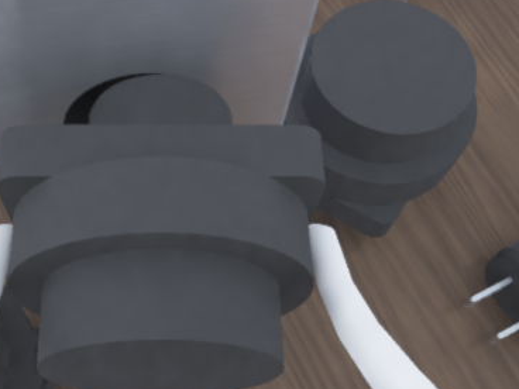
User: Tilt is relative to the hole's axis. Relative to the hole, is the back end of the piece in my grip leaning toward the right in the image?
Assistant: No
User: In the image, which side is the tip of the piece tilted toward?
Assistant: Right
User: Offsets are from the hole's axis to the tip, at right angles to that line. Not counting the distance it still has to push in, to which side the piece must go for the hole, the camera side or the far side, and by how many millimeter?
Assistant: To the far side, 4.9 mm.
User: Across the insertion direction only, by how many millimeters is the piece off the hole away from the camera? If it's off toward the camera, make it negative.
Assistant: -4.9 mm
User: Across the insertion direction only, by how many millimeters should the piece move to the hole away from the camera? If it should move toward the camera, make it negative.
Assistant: +4.9 mm
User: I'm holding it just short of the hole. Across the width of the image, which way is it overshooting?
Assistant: To the right.
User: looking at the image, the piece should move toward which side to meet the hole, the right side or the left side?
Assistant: the left side
